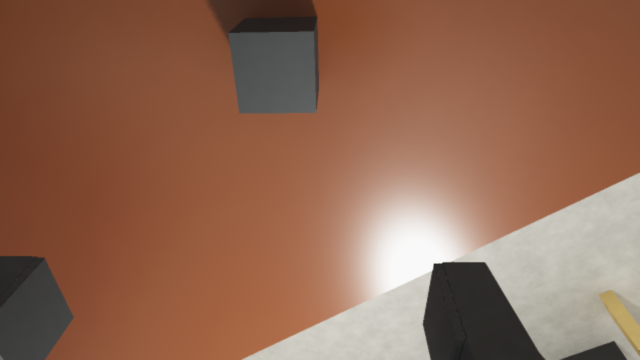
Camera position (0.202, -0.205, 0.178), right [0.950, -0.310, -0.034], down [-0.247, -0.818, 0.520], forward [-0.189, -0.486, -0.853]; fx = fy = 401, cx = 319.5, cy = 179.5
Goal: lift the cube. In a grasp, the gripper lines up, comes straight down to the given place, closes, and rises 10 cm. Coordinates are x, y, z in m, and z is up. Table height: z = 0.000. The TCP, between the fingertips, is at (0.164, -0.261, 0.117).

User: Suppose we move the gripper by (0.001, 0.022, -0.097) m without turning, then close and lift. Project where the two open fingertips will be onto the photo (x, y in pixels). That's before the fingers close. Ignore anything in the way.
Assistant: (169, 66) and (370, 65)

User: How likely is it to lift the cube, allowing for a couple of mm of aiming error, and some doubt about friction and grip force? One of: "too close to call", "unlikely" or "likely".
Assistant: likely
